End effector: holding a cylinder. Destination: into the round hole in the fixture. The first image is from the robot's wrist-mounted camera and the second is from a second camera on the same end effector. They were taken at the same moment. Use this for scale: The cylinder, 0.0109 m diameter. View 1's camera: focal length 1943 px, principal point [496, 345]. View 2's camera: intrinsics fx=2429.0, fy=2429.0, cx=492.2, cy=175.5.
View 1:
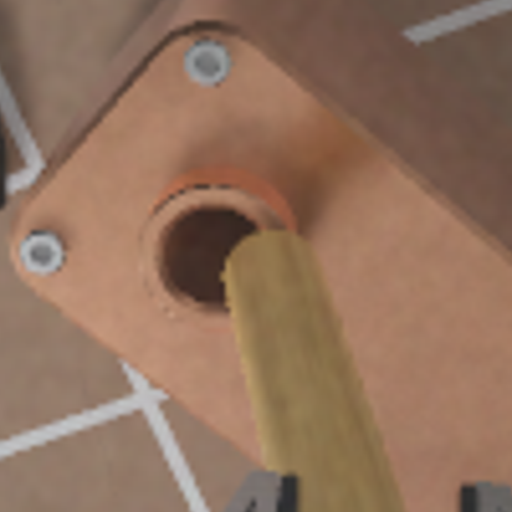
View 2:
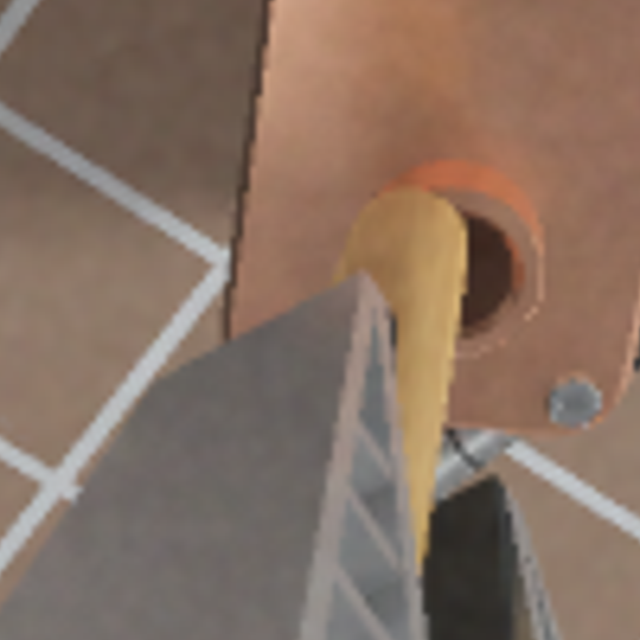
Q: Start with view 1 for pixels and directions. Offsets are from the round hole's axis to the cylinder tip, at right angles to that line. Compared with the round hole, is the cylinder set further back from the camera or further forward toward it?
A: Further forward
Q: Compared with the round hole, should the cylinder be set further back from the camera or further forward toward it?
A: Further back
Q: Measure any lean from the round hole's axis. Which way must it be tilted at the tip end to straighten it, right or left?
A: right
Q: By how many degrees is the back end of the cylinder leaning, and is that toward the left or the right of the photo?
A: 11°, toward the right.
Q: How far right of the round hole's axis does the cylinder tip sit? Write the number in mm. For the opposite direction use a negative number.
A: 6
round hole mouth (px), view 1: [215, 259]
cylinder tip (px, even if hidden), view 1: [271, 270]
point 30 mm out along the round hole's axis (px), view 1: [184, 362]
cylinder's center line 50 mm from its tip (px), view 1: [334, 488]
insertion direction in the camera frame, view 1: [-0.03, -0.38, 0.92]
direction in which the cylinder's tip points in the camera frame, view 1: [-0.21, -0.42, 0.88]
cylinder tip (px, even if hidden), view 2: [409, 243]
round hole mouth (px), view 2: [451, 275]
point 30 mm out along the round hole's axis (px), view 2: [456, 428]
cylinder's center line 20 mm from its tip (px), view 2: [395, 300]
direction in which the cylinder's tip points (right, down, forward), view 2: [0.03, -0.21, 0.98]
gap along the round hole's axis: 5 mm
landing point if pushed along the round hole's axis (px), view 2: [409, 223]
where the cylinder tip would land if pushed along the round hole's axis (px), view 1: [274, 256]
